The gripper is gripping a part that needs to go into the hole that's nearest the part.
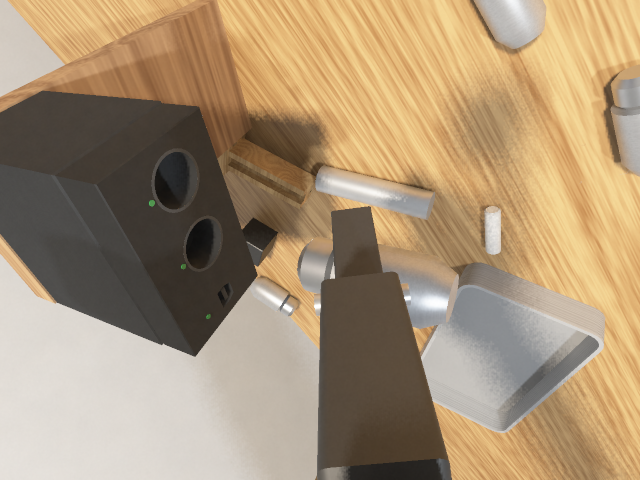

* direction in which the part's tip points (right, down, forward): [-0.88, -0.20, 0.42]
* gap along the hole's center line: 41.8 mm

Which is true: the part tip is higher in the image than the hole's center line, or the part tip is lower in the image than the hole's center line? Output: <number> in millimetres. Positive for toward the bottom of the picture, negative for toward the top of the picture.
-2.7

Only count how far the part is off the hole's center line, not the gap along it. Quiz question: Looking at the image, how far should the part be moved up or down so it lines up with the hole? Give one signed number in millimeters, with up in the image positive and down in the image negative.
-2.7 mm
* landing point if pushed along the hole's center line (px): [210, 237]
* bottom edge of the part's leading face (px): [302, 280]
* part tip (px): [307, 261]
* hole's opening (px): [204, 243]

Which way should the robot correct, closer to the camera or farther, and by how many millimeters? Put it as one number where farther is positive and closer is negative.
-2.2 mm

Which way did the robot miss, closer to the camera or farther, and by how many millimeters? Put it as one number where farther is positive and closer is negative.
+2.2 mm
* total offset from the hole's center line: 3.5 mm
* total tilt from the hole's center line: 0 deg
